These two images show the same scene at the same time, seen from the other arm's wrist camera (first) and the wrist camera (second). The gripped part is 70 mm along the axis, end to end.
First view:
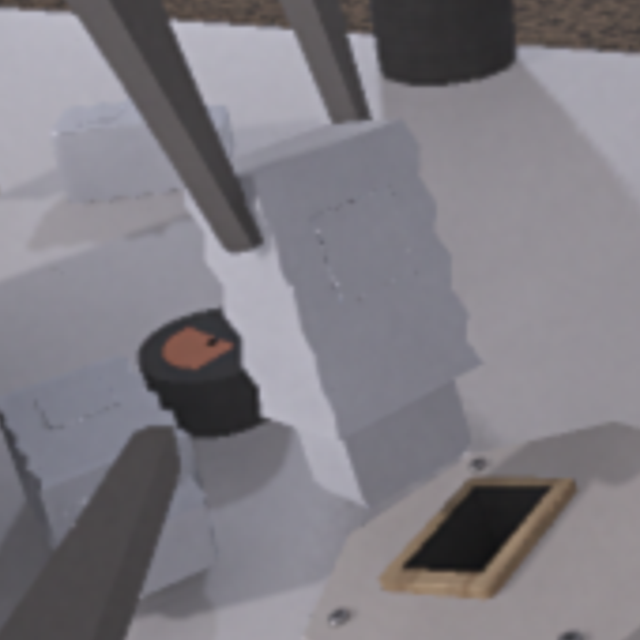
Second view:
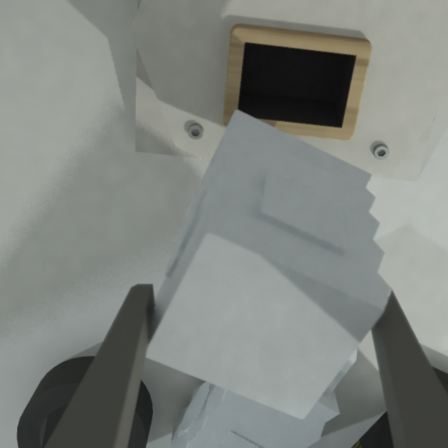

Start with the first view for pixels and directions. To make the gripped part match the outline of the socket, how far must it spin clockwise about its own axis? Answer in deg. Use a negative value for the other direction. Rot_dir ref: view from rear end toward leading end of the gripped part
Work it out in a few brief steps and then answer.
Across its leading end, its midline runs from (348, 499) to (443, 444)
Matched to the socket, that would run from (361, 501) to (430, 443)
So it's rolled about 19° clockwise
Final answer: -19
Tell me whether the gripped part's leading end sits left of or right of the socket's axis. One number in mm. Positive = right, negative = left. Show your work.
Leading end at (397, 471), socket at (477, 527)
Gap along the axis ≈ 11.8 mm
Pushed straight in, it lands at (417, 518)
Its miss has a component of 52.4 px left
Scale that way ≈ 4.88 px/mm
Offset = 52.4 / 4.88 = 10.7 mm
Final answer: -10.7
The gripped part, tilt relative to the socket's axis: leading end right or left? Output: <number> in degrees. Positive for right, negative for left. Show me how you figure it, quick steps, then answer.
Leading end at (397, 471)
50 mm back along its center line: (323, 245)
If it were straight, that would be at (304, 253)
The difference has a component of 20.7 px right
At about 5.2 px/mm, that's 20.7 / 5.2 = 4.0 mm
Its rear end leans asin(4.0 / 50) = 5° that way, so its leading end points left
Final answer: -5
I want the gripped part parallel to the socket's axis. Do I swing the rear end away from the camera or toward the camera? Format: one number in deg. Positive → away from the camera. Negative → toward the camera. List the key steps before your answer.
If it were straight, the gripped part would be seen about 65° from end-on
It's seen about 67° from end-on
Its rear end leans 67 - 65 = 2° away from the camera, so its leading end points toward the camera
Final answer: -2
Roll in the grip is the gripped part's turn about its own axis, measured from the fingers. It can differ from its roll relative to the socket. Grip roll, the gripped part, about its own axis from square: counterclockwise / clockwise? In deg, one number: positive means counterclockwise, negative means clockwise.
-25
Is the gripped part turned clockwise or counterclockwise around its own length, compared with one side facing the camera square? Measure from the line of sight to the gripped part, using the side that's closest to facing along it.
Counterclockwise
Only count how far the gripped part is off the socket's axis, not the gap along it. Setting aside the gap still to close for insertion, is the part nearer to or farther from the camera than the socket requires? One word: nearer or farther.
farther
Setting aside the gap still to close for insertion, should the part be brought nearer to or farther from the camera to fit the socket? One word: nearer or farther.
nearer
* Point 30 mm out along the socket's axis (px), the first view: (425, 398)
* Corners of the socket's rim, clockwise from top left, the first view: (473, 485), (553, 486), (482, 575), (398, 569)
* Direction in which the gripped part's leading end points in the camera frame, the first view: [0.26, 0.91, 0.31]
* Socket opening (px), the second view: (295, 86)
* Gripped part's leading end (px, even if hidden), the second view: (278, 164)
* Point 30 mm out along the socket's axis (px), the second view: (300, 135)
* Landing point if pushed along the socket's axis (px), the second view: (277, 145)
